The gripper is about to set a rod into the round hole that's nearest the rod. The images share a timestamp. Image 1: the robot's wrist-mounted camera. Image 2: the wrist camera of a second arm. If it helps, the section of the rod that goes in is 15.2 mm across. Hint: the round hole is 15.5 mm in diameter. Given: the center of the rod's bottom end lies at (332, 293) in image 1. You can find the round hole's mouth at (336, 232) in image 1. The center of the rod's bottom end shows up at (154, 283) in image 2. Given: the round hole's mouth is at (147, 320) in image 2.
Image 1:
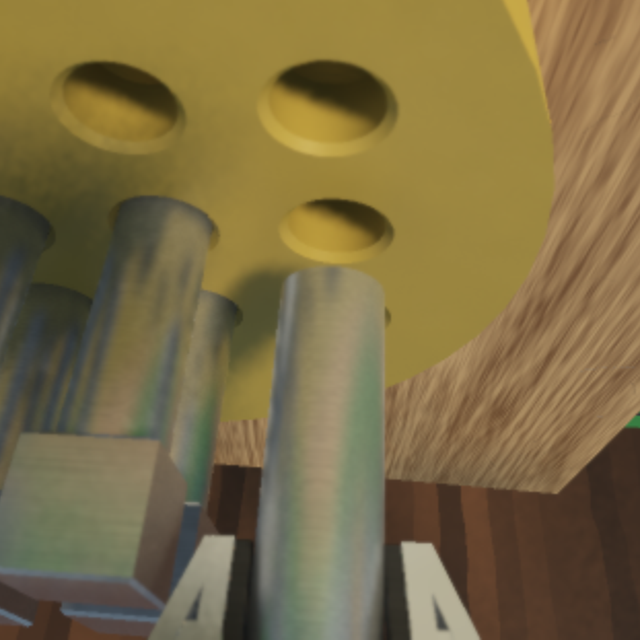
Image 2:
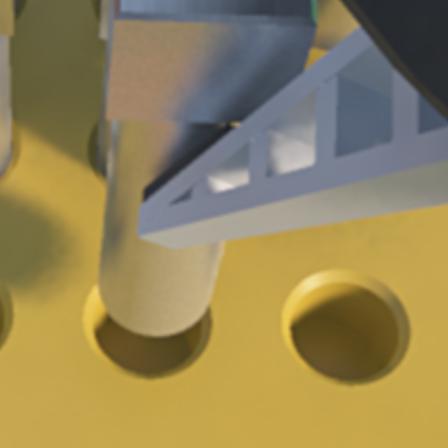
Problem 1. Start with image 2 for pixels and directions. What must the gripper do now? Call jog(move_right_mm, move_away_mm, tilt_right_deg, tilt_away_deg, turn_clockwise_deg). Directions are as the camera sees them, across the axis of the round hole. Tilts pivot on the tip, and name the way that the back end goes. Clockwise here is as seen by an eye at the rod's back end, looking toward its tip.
jog(-0.1, 0.0, 0, 0, 0)
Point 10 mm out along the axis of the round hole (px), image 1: (332, 289)
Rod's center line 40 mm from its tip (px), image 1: (316, 609)
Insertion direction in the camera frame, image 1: [0.08, -0.76, 0.65]
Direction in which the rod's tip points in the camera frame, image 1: [0.08, -0.76, 0.64]
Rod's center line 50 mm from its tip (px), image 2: (197, 39)
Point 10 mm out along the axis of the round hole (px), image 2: (154, 286)
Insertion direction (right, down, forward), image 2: [-0.02, 0.35, 0.94]
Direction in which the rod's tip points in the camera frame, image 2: [-0.02, 0.35, 0.94]
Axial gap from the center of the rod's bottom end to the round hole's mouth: 11 mm
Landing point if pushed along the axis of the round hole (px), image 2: (148, 320)
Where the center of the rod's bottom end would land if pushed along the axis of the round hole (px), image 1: (336, 232)
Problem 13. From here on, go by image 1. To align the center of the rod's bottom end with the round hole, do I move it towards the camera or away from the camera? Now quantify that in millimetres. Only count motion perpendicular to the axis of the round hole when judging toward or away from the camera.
0 mm
